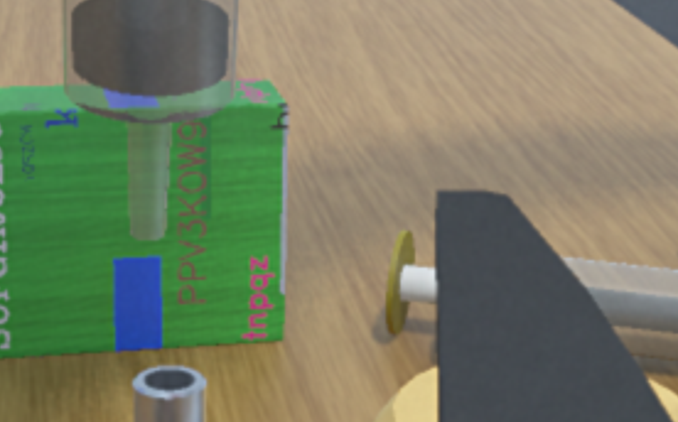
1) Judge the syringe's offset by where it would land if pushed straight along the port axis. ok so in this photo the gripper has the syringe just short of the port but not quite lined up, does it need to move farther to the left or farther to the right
farther to the right
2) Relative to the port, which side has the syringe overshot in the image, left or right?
Left
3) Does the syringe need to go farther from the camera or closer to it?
Closer to the camera, by 7 mm.
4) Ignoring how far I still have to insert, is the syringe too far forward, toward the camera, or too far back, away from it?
It's too far back.
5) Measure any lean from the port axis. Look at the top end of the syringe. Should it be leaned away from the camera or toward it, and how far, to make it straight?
Away from the camera, 9 degrees
